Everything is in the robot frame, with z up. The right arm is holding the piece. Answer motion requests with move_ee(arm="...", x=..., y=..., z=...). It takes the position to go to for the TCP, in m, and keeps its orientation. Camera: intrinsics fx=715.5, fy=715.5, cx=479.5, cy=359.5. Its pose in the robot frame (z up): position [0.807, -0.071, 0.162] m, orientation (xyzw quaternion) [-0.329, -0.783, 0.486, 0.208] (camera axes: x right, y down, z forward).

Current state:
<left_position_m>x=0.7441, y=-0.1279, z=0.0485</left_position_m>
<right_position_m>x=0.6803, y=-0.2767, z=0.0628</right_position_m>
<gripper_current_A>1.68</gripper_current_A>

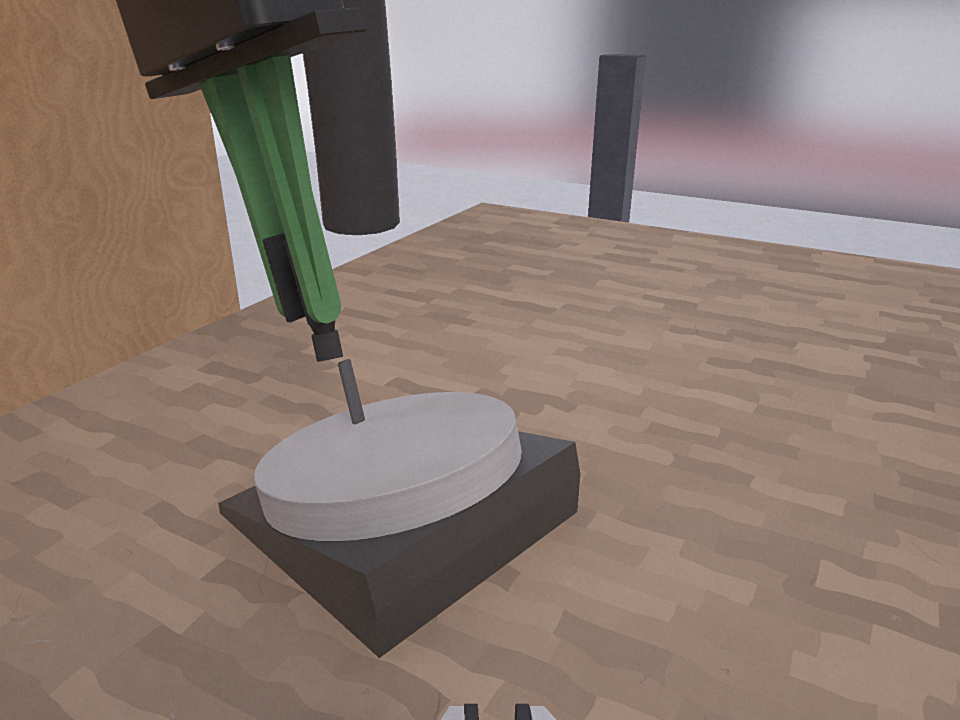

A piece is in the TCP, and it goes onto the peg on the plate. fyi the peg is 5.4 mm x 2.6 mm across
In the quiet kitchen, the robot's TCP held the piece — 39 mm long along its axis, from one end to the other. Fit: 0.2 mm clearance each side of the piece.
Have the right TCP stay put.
move_ee(arm="right", x=0.6803, y=-0.2767, z=0.0628)
